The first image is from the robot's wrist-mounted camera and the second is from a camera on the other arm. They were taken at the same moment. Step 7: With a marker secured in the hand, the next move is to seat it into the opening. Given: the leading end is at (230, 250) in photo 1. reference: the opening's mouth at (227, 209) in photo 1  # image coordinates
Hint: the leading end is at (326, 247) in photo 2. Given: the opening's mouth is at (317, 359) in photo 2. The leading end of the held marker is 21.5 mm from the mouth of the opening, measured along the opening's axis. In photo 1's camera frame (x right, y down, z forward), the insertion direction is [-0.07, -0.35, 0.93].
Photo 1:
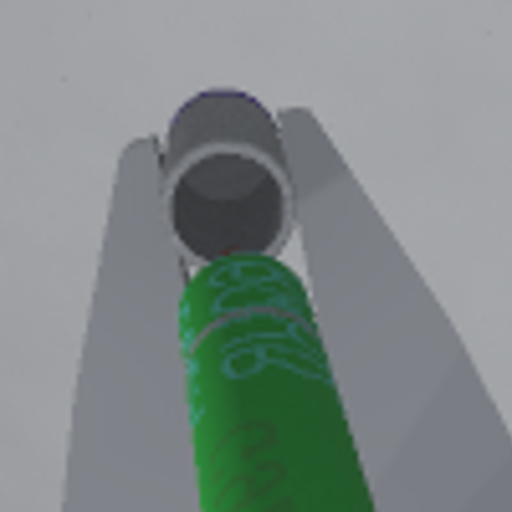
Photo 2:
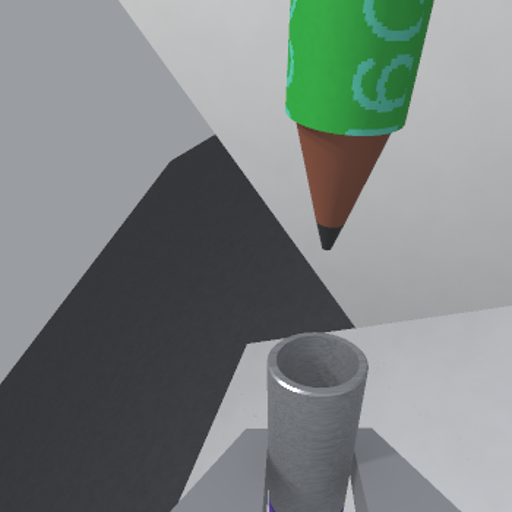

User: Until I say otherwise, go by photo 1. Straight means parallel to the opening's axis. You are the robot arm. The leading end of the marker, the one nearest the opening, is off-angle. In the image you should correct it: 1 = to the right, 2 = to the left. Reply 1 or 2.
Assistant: 1
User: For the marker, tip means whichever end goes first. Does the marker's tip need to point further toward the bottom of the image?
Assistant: Yes
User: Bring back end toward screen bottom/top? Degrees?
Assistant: Toward screen top, 8°
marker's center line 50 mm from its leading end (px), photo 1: (276, 462)
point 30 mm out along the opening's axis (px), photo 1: (231, 268)
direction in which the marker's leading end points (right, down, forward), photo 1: [-0.13, -0.47, 0.87]
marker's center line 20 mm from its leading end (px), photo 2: (347, 98)
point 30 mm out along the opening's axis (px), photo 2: (331, 190)
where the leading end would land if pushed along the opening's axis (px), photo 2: (317, 360)
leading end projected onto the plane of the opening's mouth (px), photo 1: (227, 209)
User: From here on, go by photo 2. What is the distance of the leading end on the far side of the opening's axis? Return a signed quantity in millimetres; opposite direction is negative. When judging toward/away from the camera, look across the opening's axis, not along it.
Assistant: 0.0
